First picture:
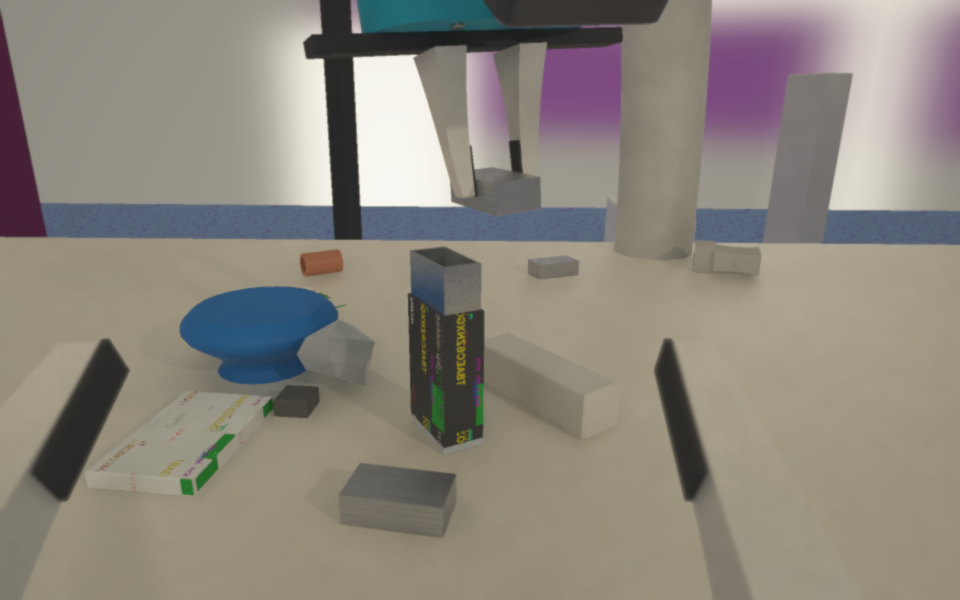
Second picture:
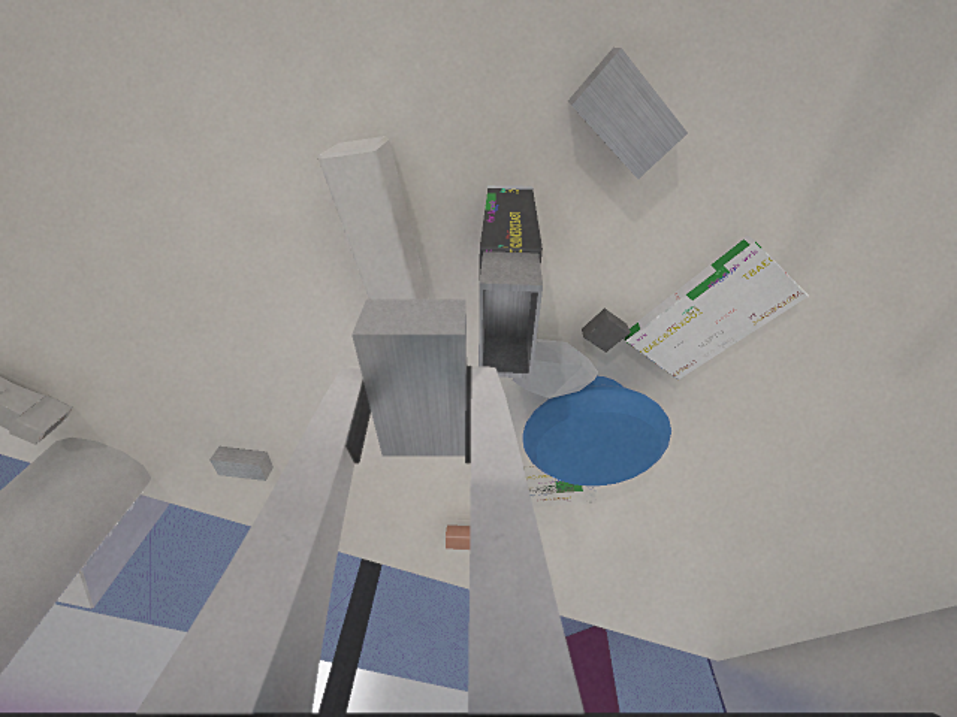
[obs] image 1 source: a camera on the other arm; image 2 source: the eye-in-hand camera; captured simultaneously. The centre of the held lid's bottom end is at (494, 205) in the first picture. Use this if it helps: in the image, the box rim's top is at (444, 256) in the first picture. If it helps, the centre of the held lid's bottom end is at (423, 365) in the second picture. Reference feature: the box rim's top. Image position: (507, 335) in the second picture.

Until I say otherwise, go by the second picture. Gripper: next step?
Tilt the held lid's tail end 4° to the left, pivoting on its leading end. Shift the held lid 20.0 mm to the right and 3.2 mm further from the camera. Then guide it straight on.

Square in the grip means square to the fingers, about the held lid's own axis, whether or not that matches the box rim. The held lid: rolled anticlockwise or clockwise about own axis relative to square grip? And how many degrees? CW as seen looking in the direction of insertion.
0°

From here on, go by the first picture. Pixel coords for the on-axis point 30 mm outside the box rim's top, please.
(443, 180)

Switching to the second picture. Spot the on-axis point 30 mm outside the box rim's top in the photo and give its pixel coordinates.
(507, 419)

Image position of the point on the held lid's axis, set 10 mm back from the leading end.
(418, 397)

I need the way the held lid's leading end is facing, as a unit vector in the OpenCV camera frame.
[0.00, -0.62, 0.78]

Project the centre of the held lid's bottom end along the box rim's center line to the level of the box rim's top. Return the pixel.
(436, 316)

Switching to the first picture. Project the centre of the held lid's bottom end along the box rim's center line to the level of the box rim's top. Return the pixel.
(493, 254)
